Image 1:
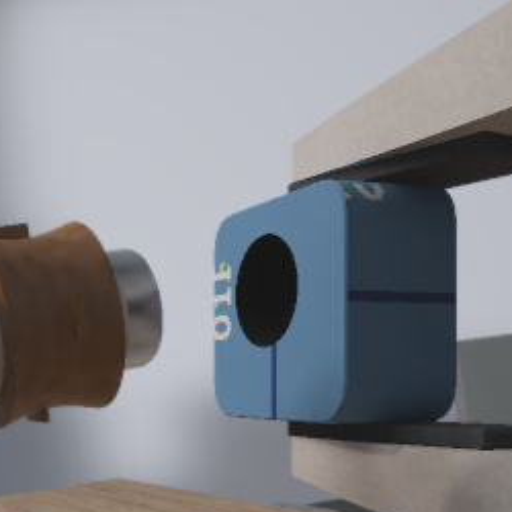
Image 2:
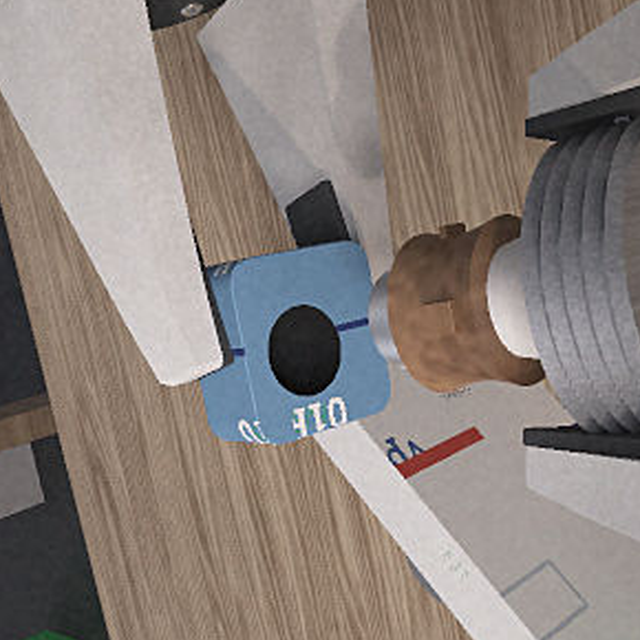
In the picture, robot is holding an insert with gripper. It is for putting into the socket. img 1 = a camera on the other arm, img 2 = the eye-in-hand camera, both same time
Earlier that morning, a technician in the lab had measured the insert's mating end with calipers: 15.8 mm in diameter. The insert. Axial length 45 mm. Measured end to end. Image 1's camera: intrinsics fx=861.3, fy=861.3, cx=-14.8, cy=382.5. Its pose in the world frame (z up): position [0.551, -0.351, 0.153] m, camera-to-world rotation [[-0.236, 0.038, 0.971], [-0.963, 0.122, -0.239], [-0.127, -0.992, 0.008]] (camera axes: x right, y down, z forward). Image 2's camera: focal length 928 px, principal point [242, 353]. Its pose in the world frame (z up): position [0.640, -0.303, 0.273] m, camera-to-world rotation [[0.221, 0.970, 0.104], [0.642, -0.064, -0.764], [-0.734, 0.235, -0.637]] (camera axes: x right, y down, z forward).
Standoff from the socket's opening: 21 mm
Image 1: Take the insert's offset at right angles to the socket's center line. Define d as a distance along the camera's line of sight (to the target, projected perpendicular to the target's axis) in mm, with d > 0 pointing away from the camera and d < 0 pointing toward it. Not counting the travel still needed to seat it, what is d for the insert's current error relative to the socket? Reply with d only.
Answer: -4
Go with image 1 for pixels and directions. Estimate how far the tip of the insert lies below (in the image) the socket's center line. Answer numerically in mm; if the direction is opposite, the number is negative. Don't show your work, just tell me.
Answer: 3
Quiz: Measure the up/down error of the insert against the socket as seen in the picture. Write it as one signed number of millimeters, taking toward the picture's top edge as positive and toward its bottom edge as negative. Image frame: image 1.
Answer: -3 mm
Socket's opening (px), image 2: [305, 350]
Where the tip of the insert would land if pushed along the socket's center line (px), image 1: [279, 310]
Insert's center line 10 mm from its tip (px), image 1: [64, 319]
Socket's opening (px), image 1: [264, 290]
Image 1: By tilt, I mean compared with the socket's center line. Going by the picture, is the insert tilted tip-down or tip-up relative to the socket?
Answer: tip-up
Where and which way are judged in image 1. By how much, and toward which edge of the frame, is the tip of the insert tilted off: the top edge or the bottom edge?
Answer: 9.9° toward the top edge
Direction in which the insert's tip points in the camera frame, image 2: [-0.68, 0.10, 0.73]
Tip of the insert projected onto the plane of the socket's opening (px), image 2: [315, 326]
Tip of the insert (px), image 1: [135, 307]
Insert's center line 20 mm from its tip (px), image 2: [512, 300]
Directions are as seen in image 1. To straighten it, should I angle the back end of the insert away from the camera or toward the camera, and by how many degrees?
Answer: Away from the camera, 2.8 degrees
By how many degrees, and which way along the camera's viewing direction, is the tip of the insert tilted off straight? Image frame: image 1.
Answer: 2.8° away from the camera
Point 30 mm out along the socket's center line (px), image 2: [429, 343]
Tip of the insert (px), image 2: [398, 318]
